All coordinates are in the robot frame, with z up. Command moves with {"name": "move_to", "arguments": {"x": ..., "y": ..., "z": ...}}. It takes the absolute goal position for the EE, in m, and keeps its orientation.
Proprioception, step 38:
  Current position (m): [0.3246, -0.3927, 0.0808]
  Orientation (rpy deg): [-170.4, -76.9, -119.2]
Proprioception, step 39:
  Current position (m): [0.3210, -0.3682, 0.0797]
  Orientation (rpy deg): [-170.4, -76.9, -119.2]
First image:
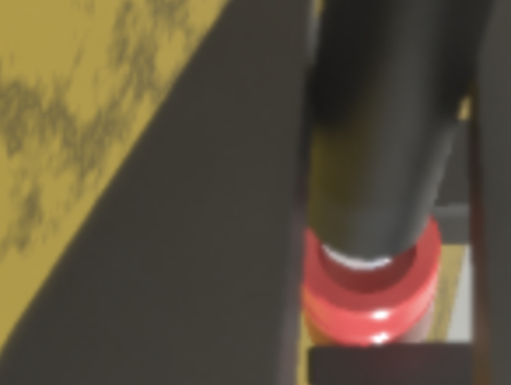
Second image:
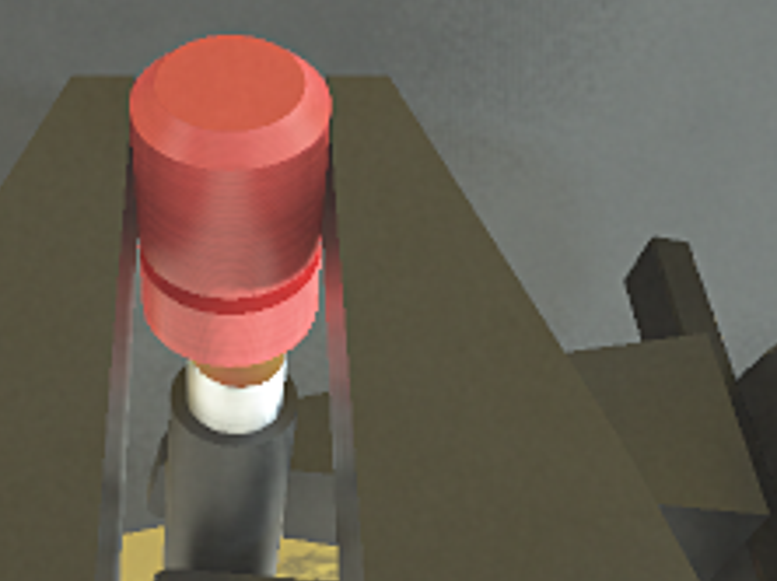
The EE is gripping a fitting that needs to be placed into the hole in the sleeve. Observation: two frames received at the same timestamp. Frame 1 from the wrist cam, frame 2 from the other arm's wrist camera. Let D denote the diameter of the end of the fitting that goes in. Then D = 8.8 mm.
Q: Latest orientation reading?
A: [-170.4, -76.9, -119.2]
